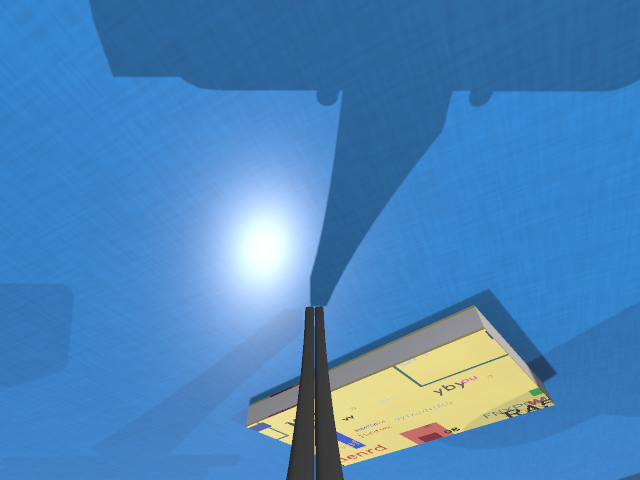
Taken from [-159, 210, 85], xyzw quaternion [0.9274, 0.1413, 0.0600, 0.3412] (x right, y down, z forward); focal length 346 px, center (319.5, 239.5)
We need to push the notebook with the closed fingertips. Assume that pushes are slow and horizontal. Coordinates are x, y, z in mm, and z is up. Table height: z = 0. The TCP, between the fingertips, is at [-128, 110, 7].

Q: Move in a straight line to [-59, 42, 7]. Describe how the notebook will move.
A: It slides along with almost no turn.
